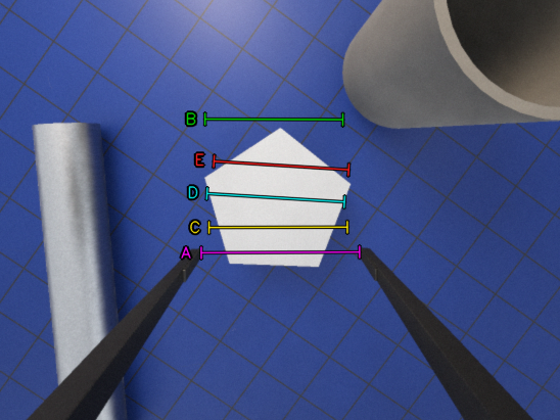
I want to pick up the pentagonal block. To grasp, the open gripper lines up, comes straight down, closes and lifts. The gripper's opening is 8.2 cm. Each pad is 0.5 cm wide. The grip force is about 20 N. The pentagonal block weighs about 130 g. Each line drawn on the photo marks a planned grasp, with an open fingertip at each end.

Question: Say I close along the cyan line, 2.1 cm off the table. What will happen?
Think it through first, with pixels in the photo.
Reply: Open fingertips: [207, 193] and [344, 201]
Way in: clear.
The fingers overlap it by 1.6 cm from their tips.
Width at the pads: 7.0 cm
Once gripped, the pads press on it about 20° from head-on.
Weight: about 130 g
Center of mass: [277, 196], 0.1 cm horizontally from the middle of where it's gripped
The pads can hold that.
Answer: It's held firmly, and lifts cleanly.
